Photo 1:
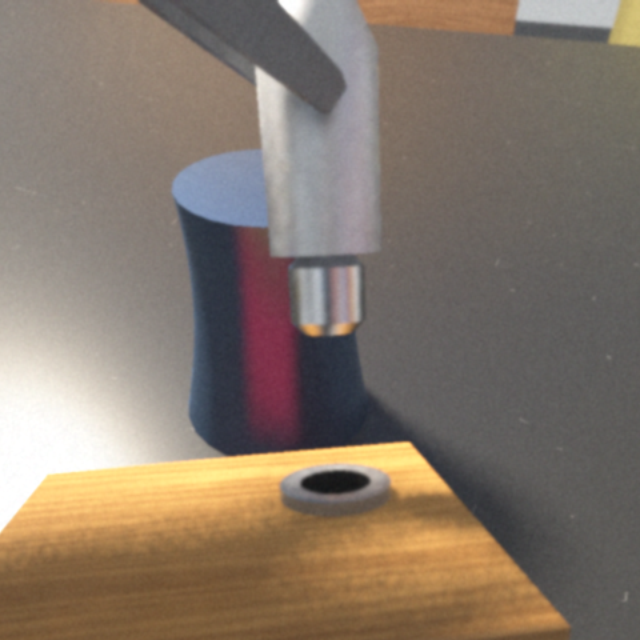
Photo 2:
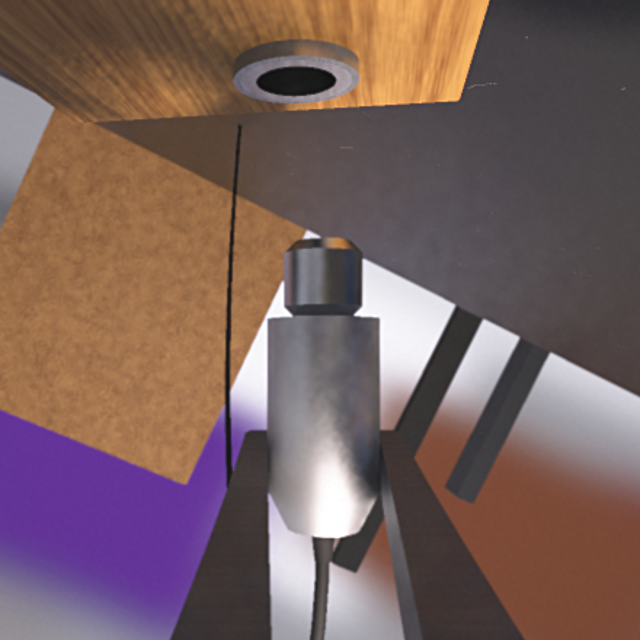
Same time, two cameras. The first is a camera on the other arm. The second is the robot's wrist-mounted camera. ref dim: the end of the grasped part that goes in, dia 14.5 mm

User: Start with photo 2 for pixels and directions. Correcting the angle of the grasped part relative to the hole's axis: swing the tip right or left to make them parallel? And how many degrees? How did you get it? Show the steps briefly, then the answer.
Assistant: Tip at x=322, y=241
50 mm back along its center line: x=323, y=516
If it were straight, that would be at x=322, y=515
The difference has a component of 0.7 px right
At about 5.51 px/mm, that's 0.7 / 5.51 = 0.1 mm
Its rear end leans asin(0.1 / 50) = 0° that way
Answer: 0°
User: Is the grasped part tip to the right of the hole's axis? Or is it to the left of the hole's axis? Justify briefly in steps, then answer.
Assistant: Tip at x=322, y=241, hole at x=296, y=81
Gap along the axis ≈ 29.4 mm
Pushed straight in, it lands at x=323, y=81
Its miss has a component of 27.0 px right
Scale that way ≈ 5.48 px/mm
Offset = 27.0 / 5.48 = 4.9 mm
Answer: Right
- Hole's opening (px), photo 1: x=335, y=481
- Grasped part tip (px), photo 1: x=329, y=331
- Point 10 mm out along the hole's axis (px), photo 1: x=333, y=434
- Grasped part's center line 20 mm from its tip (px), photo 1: x=324, y=218
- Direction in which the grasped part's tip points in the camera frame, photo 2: [0.00, -1.00, 0.01]
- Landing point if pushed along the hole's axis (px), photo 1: x=335, y=473
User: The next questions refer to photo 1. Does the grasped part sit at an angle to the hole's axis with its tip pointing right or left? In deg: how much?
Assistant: 0°
